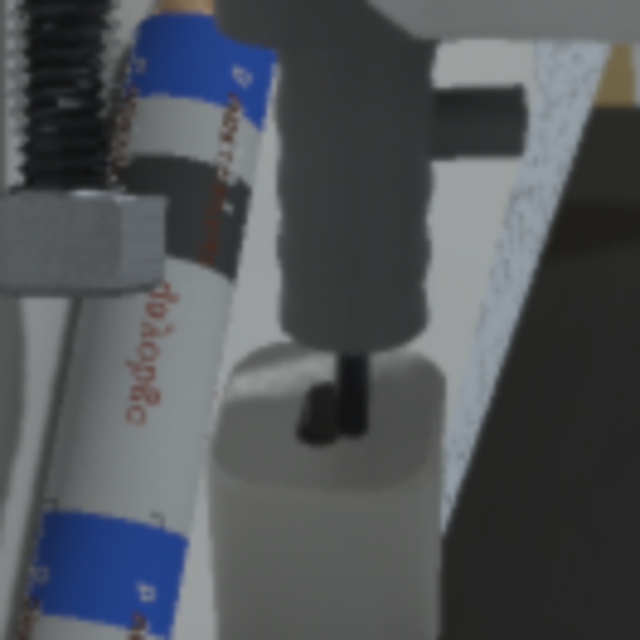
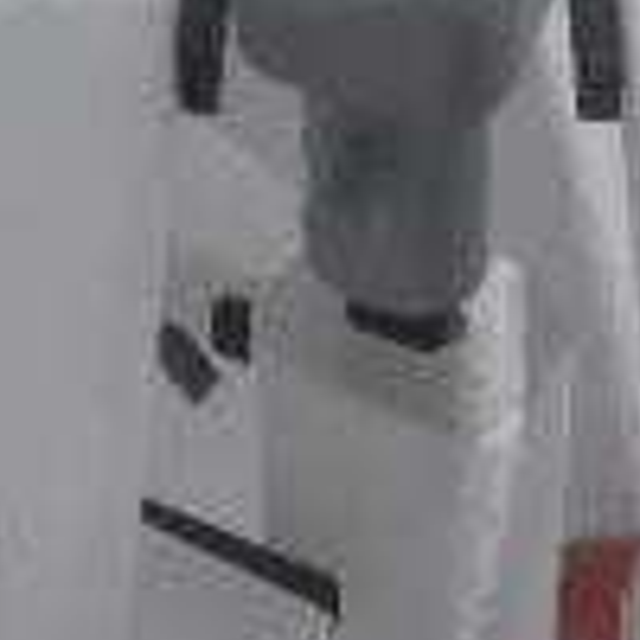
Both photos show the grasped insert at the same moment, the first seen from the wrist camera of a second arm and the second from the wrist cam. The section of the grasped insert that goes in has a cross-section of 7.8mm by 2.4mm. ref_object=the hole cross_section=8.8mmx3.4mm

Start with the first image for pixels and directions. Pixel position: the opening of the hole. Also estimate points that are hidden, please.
[322, 413]

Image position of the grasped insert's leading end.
[351, 412]

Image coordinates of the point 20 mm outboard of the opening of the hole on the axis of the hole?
[319, 171]

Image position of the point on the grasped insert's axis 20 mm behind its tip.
[354, 168]

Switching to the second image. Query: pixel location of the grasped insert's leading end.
[396, 330]

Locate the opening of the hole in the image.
[410, 310]

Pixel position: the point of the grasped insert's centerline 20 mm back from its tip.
[396, 137]

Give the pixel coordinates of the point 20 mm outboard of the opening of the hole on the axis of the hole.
[411, 115]

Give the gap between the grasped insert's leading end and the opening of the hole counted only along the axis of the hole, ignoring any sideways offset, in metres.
0.0002

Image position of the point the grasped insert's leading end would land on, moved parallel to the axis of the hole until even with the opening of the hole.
[396, 331]

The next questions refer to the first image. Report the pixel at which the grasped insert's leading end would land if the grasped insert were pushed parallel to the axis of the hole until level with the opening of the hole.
[351, 414]

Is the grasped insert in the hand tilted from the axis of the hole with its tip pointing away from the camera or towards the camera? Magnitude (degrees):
0°

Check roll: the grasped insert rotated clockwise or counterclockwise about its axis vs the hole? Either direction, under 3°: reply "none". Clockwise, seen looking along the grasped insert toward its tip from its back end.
Counterclockwise

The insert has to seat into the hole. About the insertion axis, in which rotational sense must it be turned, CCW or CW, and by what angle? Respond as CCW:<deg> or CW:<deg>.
CW:8

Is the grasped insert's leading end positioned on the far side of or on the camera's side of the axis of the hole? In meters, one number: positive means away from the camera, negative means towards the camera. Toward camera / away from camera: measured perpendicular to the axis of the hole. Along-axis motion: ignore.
-0.0002
